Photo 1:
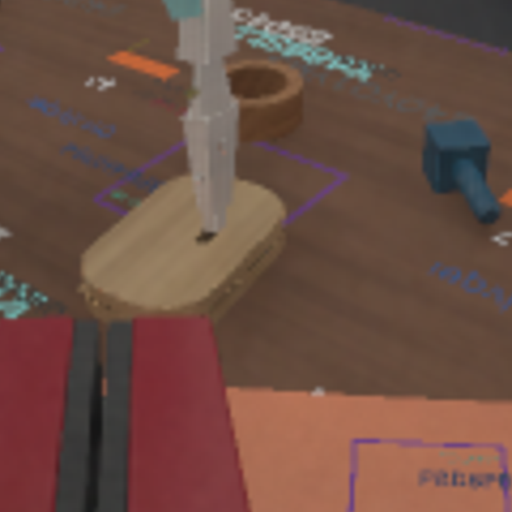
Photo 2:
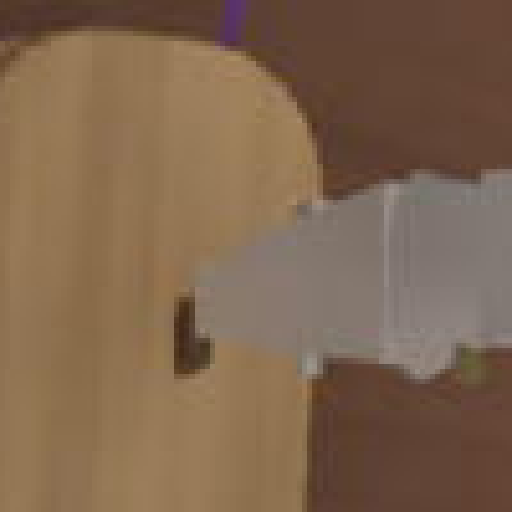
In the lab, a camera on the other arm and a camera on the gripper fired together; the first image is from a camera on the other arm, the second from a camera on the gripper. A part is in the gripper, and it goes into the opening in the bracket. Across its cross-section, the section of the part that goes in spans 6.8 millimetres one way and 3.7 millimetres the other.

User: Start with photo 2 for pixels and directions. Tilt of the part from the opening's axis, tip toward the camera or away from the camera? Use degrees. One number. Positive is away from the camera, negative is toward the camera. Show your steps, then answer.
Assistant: If it were straight, the part would be seen about 34° from end-on
It's seen about 30° from end-on
Its tail end leans 34 - 30 = 4° toward the camera, so its tip points away from the camera
Answer: +4
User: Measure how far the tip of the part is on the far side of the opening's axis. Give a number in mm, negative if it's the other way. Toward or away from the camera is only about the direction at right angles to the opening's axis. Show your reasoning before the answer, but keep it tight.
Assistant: Photo 2: tip at (213, 301), opening at (196, 337)
Photo 1: tip at (216, 226), opening at (206, 235)
Let g be the gap along the axis, d the offset away from photo 2's camera, and s the offset downward in photo 2
s ≈ -3.2 mm
In photo 2 it looks 1.1 mm out along the axis: 0.55 g + 0.84 d + 0.01 s = 1.1
In photo 1 it looks 1.9 mm out along the axis: 0.81 g - 0.35 d - 0.46 s = 1.9
Solving: g = 0.9 mm, d = 0.8 mm
Answer: +0.8
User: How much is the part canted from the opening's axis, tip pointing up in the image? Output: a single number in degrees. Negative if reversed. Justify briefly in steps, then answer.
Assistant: Tip at (213, 301)
30 mm back along its center line: (413, 276)
If it were straight, that would be at (431, 318)
The difference has a component of 40.0 px up in the image
At about 12.99 px/mm, that's 40.0 / 12.99 = 3.1 mm
Its tail end leans asin(3.1 / 30) = 6° that way, so its tip points down in the image
Answer: -6
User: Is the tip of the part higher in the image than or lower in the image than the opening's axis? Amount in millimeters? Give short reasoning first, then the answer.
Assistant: Tip at (213, 301), opening at (196, 337)
Gap along the axis ≈ 0.8 mm
Pushed straight in, it lands at (207, 301)
Its miss has a component of 37.2 px up in the image
Scale that way ≈ 11.48 px/mm
Offset = 37.2 / 11.48 = 3.2 mm
Answer: Higher, 3.2 mm
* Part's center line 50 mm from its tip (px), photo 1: (207, 30)
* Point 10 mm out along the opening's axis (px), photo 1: (203, 201)
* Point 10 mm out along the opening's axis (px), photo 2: (262, 344)
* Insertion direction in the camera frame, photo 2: [-0.70, -0.02, 0.72]
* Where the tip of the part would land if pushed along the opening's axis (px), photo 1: (216, 229)
